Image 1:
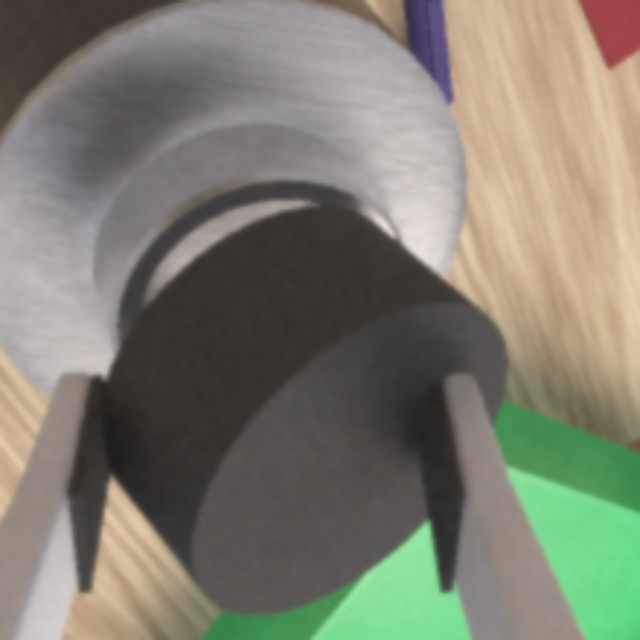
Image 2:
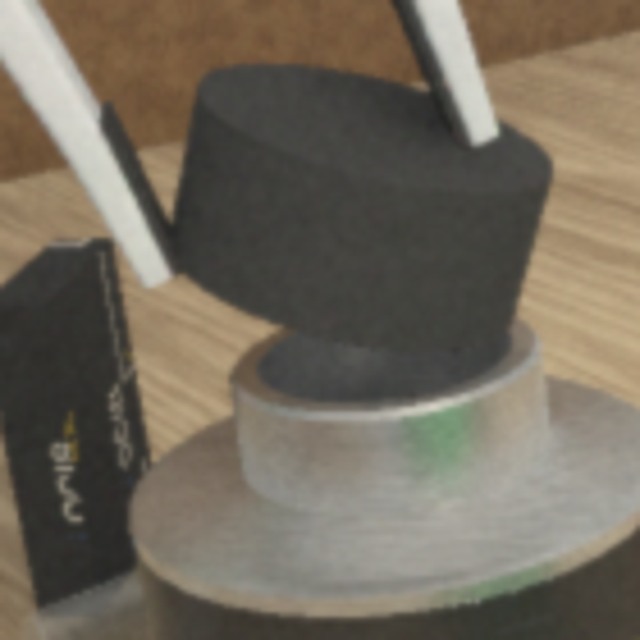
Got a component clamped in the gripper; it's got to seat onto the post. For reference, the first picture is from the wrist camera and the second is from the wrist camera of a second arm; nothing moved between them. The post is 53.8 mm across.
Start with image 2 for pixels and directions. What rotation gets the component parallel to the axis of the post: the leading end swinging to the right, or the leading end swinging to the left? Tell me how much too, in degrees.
Right, 19°
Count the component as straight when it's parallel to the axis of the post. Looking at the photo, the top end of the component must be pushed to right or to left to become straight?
left
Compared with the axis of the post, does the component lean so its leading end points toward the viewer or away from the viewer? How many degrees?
Away, 3°
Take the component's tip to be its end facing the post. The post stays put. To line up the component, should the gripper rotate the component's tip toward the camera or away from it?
Rotate the tip 3° toward the camera.
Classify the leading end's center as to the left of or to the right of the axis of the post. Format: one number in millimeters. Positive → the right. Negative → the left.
-5.4
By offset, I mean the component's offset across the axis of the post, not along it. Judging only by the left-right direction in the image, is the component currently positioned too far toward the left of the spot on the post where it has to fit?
Yes
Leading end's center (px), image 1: (257, 362)
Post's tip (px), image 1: (265, 311)
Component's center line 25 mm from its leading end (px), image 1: (351, 458)
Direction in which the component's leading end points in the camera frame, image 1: [-0.58, -0.57, 0.58]
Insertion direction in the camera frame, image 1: [-0.29, -0.60, 0.75]
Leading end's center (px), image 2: (343, 276)
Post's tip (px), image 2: (385, 352)
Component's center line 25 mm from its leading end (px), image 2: (375, 137)
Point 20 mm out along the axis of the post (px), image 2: (371, 241)
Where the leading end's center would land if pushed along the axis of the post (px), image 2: (353, 356)
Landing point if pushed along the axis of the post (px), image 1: (234, 312)
